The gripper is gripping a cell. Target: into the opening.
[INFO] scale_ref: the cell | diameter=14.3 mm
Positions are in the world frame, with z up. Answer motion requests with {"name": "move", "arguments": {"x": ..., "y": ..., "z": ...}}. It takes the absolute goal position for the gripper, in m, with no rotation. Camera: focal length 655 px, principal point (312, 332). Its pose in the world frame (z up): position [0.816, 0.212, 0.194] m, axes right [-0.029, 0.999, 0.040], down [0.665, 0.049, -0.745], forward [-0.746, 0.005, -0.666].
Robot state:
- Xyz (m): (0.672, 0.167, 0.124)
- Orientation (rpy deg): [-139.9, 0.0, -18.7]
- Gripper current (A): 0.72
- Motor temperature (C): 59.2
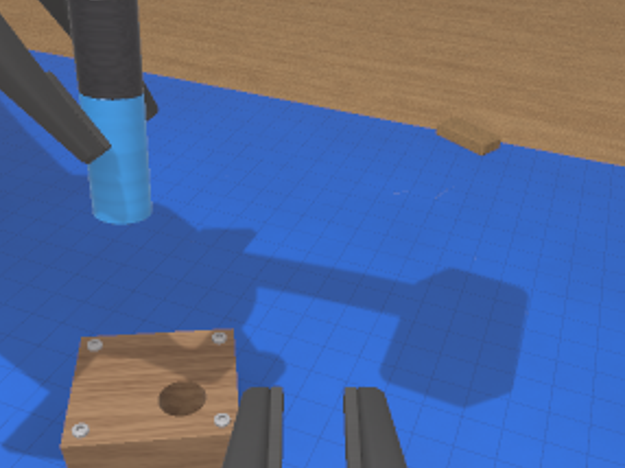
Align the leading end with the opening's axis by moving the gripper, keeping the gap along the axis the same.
{"name": "move", "arguments": {"x": 0.667, "y": 0.174, "z": 0.124}}
